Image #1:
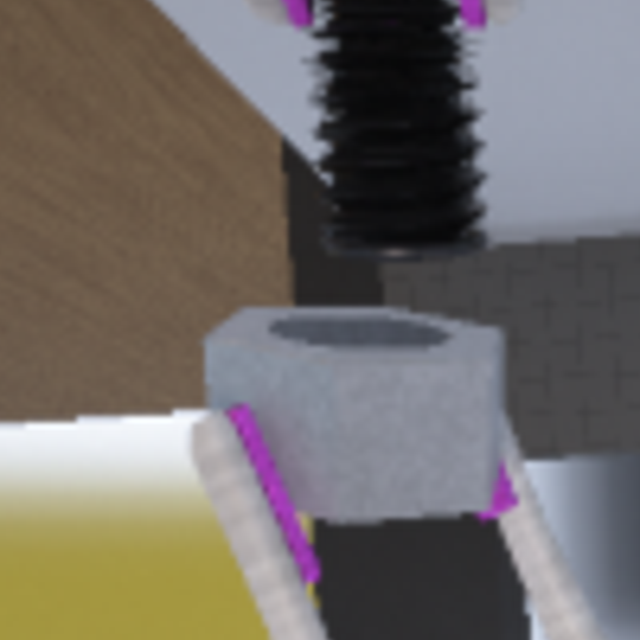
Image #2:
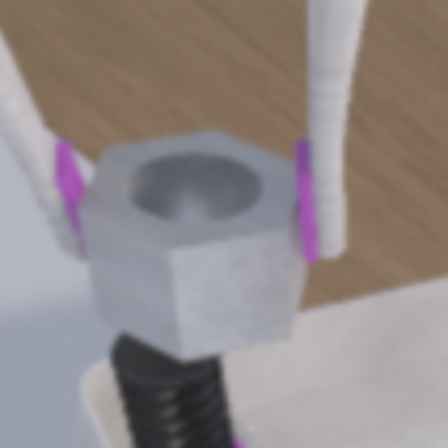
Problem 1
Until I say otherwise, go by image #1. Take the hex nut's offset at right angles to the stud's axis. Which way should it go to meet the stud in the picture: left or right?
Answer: Right
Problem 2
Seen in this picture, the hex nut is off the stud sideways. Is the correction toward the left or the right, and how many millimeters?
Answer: Toward the right, 5 mm
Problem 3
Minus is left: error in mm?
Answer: -5 mm
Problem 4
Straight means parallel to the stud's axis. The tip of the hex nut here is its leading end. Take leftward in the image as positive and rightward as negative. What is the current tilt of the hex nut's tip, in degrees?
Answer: -4°
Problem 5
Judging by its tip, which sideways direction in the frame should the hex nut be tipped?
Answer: Left
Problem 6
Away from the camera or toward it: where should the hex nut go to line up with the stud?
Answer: Away from it
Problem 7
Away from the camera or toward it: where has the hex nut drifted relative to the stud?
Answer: Toward it
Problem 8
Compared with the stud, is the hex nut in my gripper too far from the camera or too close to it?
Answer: It's too close to the camera.
